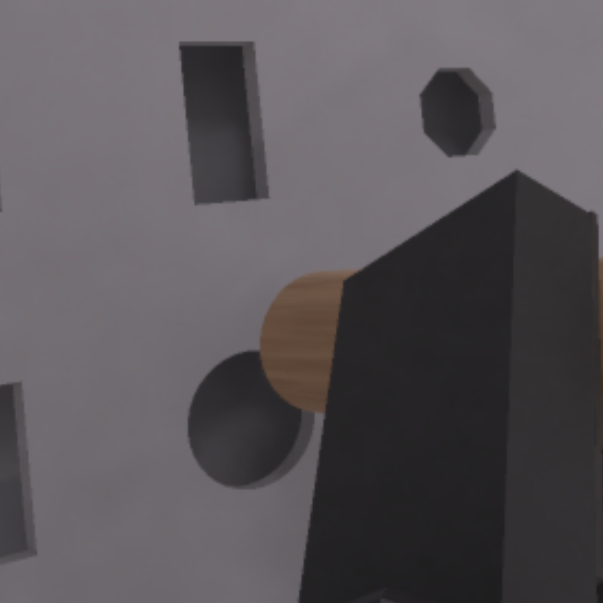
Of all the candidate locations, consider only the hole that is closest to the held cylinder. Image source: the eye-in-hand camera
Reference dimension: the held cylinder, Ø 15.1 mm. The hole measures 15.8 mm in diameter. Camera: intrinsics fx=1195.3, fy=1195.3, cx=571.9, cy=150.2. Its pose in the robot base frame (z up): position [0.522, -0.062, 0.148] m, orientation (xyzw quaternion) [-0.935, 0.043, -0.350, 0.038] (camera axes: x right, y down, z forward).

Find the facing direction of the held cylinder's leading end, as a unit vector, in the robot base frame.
[0.00, 0.00, -1.00]
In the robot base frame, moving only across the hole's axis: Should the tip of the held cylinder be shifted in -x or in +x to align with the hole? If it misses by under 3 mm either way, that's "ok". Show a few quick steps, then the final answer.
Move down in the image ≈ 9.2 mm, along [-0.26, -0.97, 0.00]
Move away from the camera ≈ 0.1 mm, along [0.97, -0.26, 0.00]
x: 9.2 × -0.26 + 0.1 × 0.97 = -2.3 mm
Answer: ok
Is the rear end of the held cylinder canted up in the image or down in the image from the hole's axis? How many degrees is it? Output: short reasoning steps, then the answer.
Leading end at (317, 340)
10 mm back along its center line: (365, 342)
If it were straight, that would be at (365, 342)
The difference has a component of 0.0 px up in the image
At about 9.9 px/mm, that's 0.0 / 9.9 = 0.0 mm
Its rear end leans asin(0.0 / 10) = 0° that way
Answer: 0 degrees
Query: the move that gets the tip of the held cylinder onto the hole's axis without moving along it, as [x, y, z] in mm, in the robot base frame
[-2.3, -8.9, 0.0]
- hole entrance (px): (253, 419)
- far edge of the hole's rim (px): (314, 423)
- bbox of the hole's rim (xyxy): [187, 350, 314, 489]
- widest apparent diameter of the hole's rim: 142 px
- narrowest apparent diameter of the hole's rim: 124 px
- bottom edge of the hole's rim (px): (243, 489)
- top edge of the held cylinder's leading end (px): (325, 285)
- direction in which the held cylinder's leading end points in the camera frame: [-0.65, 0.10, 0.75]
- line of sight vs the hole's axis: 26 degrees
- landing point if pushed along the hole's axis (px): (264, 338)
